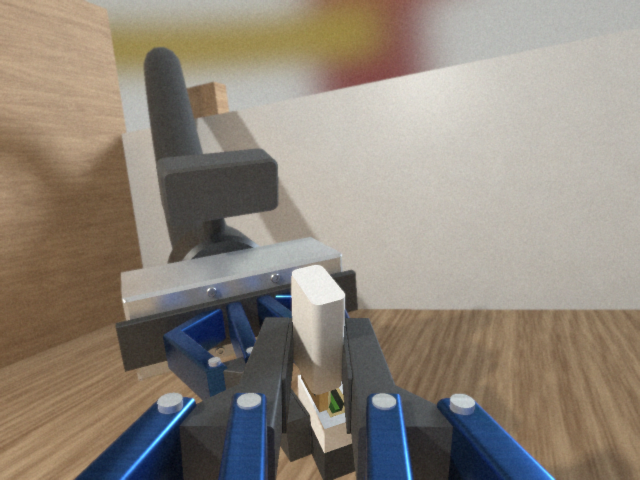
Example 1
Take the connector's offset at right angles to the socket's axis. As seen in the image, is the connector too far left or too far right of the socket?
Too far left
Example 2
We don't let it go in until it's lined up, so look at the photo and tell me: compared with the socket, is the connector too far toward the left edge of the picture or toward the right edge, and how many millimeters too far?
Toward the left edge, 4.2 mm
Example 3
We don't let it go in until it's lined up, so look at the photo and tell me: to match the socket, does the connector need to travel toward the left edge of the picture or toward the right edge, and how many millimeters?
Toward the right edge, 4.2 mm
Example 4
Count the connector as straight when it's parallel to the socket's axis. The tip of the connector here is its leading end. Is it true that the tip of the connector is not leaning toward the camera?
Yes
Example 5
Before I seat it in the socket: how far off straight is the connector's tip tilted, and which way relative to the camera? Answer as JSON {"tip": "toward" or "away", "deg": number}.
{"tip": "away", "deg": 4}
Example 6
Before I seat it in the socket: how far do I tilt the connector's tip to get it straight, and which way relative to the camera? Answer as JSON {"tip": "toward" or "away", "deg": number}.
{"tip": "toward", "deg": 4}
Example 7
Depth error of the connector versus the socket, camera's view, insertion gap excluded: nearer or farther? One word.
nearer
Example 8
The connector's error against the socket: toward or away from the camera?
Toward
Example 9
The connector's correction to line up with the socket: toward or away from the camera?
Away
